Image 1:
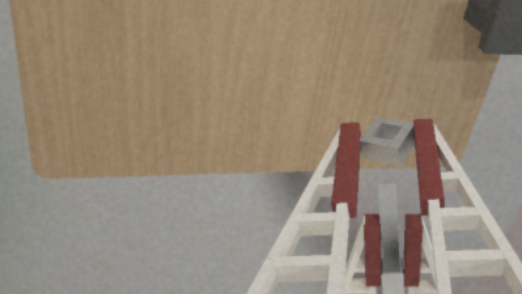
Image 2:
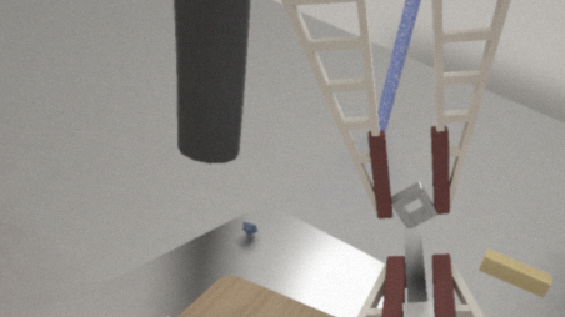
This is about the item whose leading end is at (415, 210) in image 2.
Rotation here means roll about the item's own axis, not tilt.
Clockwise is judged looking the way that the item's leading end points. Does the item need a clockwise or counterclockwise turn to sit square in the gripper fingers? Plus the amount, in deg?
Counterclockwise, 25°
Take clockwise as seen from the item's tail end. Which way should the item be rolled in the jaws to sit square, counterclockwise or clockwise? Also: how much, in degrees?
Counterclockwise, 25°
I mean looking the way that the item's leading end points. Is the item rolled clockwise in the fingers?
Yes
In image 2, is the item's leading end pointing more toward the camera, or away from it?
Toward
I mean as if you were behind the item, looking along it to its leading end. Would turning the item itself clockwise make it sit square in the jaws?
No
